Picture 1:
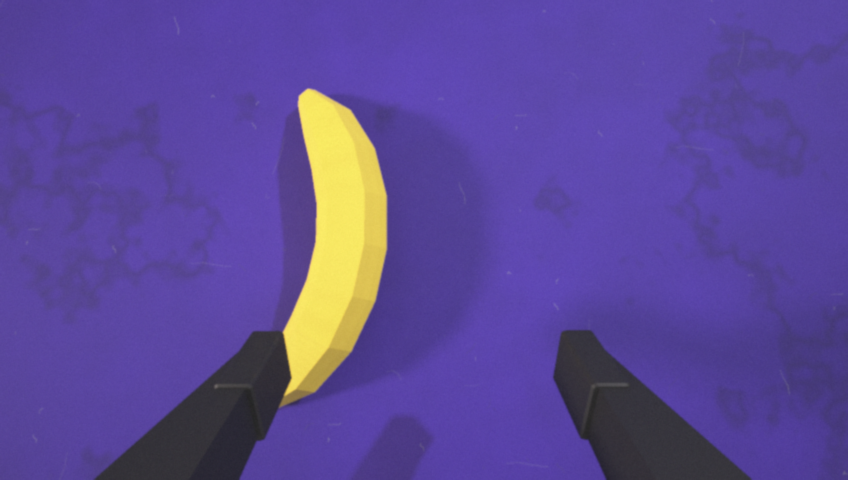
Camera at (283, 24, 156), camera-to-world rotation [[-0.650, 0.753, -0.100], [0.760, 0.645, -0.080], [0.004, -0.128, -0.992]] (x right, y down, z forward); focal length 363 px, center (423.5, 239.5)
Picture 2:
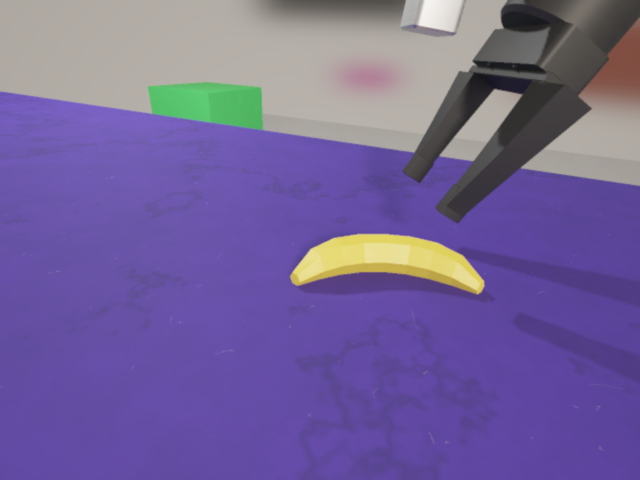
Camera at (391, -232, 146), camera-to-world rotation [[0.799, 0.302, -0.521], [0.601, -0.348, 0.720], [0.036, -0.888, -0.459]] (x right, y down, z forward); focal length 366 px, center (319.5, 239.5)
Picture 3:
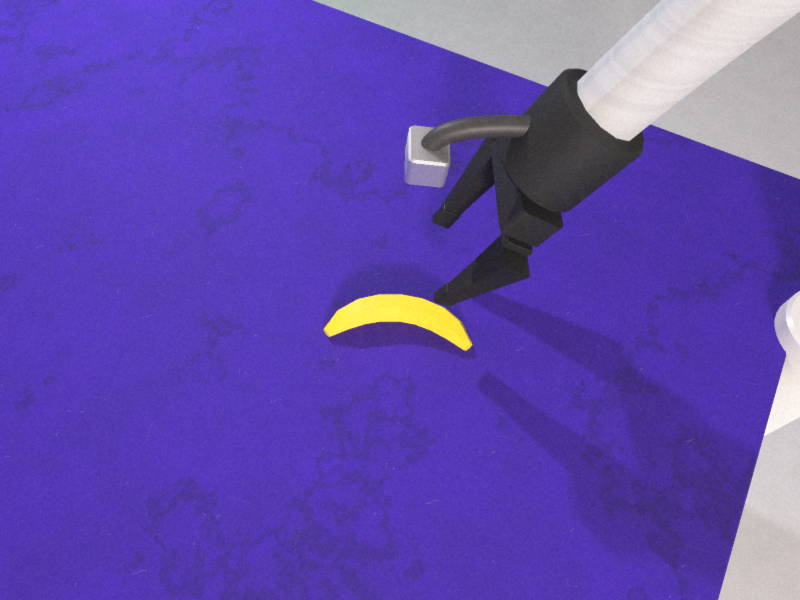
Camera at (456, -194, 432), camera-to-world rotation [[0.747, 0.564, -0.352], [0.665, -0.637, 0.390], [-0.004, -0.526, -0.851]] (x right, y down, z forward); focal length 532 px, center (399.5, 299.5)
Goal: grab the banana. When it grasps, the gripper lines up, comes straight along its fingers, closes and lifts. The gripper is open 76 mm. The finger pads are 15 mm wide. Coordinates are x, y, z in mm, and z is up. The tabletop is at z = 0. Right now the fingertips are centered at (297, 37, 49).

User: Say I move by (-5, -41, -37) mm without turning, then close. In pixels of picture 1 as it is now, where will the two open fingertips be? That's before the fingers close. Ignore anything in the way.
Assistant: (254, 259) and (447, 259)

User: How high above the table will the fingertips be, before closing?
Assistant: 12 mm

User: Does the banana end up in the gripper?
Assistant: Yes
